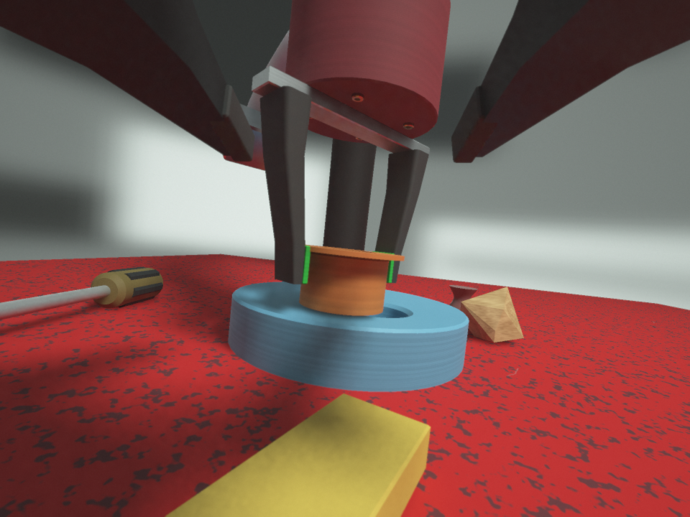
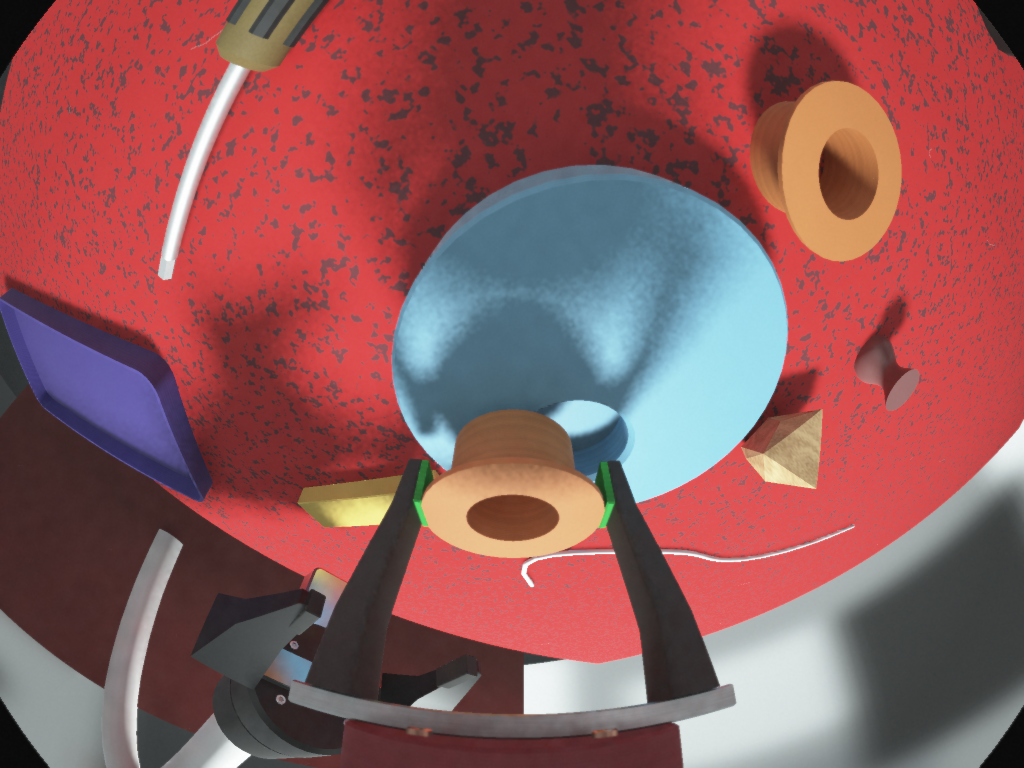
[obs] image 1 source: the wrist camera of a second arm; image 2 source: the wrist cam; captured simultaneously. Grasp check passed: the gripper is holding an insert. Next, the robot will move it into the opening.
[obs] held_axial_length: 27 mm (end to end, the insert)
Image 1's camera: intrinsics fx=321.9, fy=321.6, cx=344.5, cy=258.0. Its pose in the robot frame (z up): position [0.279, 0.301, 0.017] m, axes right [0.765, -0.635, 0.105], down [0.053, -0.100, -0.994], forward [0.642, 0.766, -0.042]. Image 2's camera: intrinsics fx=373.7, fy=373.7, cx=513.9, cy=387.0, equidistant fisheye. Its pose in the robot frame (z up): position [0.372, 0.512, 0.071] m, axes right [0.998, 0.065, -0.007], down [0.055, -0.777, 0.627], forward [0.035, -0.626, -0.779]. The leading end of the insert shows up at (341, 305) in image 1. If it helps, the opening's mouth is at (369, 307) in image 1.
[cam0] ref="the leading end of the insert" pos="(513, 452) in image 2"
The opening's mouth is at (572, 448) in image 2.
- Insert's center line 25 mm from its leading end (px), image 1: (346, 252)
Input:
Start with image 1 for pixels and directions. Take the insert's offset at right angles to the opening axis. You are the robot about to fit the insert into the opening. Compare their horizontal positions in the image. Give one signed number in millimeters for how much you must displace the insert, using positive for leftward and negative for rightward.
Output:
-14.3 mm
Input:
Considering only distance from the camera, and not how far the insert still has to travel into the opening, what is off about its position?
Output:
It is too close to the camera
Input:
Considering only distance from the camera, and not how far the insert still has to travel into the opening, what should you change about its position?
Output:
Move it farther from the camera
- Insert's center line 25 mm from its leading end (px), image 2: (512, 516)
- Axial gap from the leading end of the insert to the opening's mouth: 2.2 mm
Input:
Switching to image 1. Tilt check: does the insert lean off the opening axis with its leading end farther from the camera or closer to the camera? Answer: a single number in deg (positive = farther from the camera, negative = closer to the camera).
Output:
0
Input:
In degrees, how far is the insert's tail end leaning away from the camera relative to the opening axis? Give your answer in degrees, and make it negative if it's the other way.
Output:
0
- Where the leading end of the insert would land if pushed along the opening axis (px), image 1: (340, 309)
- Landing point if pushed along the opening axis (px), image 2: (513, 447)
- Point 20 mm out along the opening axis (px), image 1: (374, 269)
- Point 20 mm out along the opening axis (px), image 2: (578, 495)
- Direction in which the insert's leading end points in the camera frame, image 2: [0.00, -0.63, 0.78]
